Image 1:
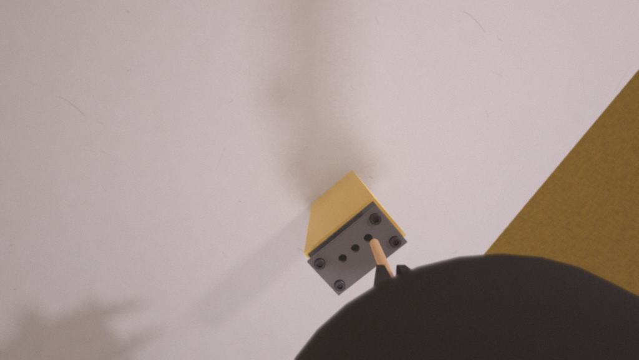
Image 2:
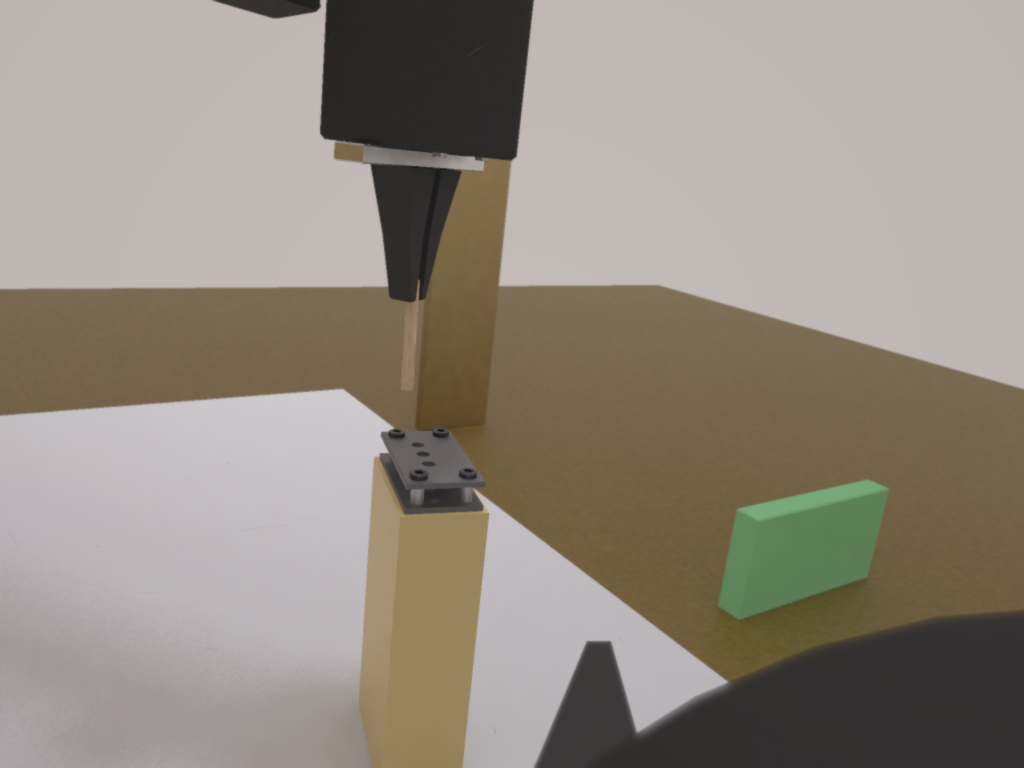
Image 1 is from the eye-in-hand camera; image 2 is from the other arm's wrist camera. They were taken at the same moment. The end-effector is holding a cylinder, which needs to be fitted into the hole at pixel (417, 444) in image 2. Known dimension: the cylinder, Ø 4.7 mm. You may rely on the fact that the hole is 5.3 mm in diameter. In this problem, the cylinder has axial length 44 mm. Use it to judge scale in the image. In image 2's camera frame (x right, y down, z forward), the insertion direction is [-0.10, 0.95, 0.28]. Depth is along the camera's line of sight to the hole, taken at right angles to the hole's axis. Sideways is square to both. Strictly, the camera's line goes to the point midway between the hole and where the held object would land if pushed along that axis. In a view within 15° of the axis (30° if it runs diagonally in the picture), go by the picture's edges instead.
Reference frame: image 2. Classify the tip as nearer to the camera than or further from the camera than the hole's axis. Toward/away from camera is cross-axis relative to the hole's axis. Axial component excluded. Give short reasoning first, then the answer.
Image 2: tip at [407, 388], hole at [417, 444]
Image 1: tip at [374, 243], hole at [368, 238]
Let g be the gap along the axis, d the offset away from image 2's camera, and s the offset to the right in image 2
s ≈ -5.9 mm
In image 2 it looks 21.8 mm out along the axis: 0.93 g + 0.36 d = 21.8
In image 1 it looks 1.9 mm across the axis (right is positive): 1.0 d + 0.07 s = 1.9
Solving: g = 22.5 mm, d = 2.3 mm
Answer: further

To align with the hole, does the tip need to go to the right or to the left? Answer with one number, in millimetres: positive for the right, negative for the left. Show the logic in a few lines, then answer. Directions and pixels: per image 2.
Tip at [407, 388], hole at [417, 444]
Gap along the axis ≈ 22.5 mm
Pushed straight in, it lands at [403, 441]
Its miss has a component of 14.8 px to the left
Scale that way ≈ 2.49 px/mm
Offset = 14.8 / 2.49 = 5.9 mm
Answer: 5.9

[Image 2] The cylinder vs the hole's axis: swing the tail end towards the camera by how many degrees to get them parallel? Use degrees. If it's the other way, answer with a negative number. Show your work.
Tip at [407, 388]
30 mm back along its center line: [411, 315]
If it were straight, that would be at [412, 315]
The difference has a component of 0.3 px nearer to the camera
At about 0.54 px/mm, that's 0.3 / 0.54 = 0.6 mm
Its tail end leans asin(0.6 / 30) = 1° that way, so its tip points further from the camera
Answer: -1

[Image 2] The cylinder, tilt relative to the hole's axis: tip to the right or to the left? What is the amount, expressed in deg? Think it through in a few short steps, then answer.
Tip at [407, 388]
30 mm back along its center line: [411, 315]
If it were straight, that would be at [412, 315]
The difference has a component of 0.9 px to the left
At about 2.61 px/mm, that's 0.9 / 2.61 = 0.3 mm
Its tail end leans asin(0.3 / 30) = 1° that way, so its tip points to the right
Answer: right, 1°
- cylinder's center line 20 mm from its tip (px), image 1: [381, 261]
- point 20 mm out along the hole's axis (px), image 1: [374, 252]
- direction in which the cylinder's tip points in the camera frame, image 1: [0.04, -0.17, 0.98]
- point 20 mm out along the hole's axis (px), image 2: [421, 397]
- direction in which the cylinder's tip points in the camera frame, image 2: [-0.09, 0.95, 0.30]
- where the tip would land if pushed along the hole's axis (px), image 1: [367, 227]
